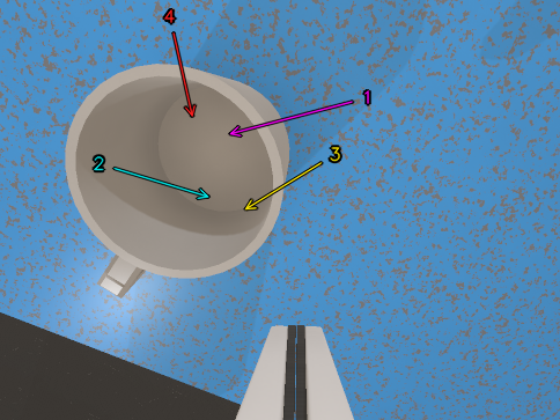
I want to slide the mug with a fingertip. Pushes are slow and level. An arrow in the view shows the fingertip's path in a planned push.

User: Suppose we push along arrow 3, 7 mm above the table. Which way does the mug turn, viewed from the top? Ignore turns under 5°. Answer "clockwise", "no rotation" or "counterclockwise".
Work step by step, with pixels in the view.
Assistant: The push goes from [321, 162] to [246, 208].
In the view, it goes mostly left.
The center of mass is at [200, 170]. Projected to the push's height, it's at [213, 161].
The push's line passes below the center of mass.
Pushing left, below the center of mass, turns it clockwise.
Answer: clockwise
